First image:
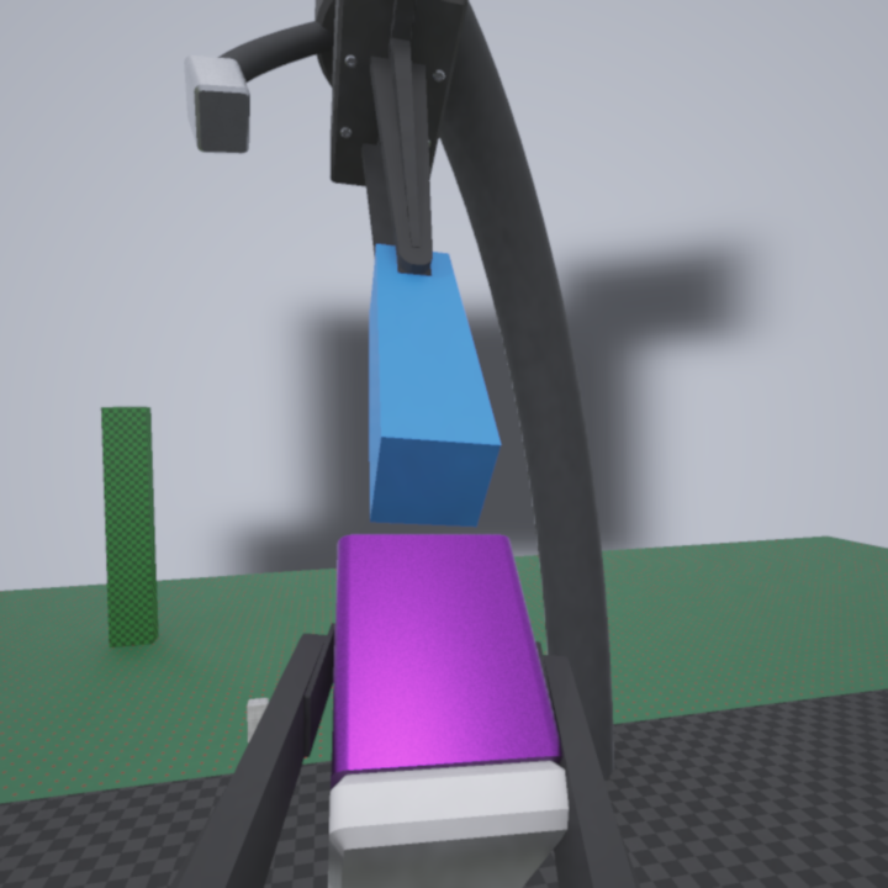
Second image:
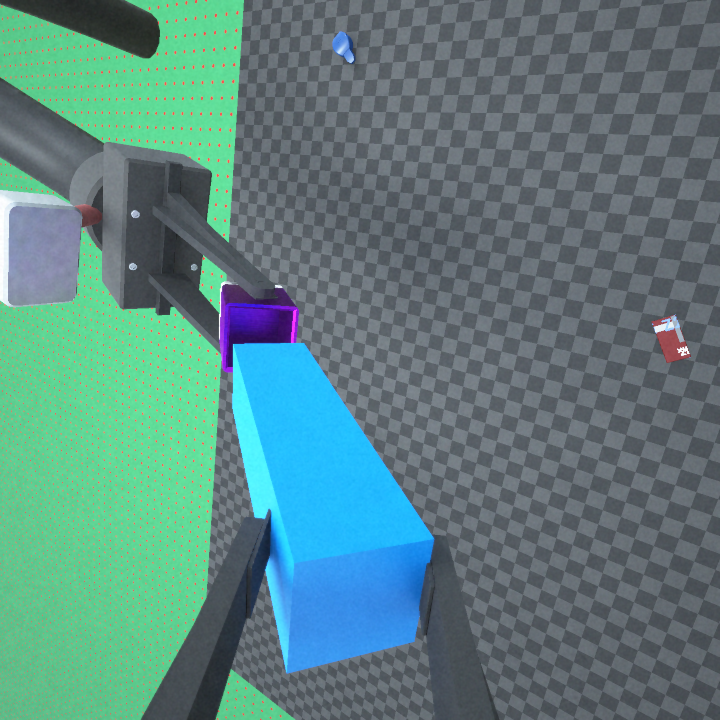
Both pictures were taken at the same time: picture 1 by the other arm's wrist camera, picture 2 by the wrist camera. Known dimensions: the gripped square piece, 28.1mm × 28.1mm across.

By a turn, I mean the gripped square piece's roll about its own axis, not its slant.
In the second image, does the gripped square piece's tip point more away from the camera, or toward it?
away
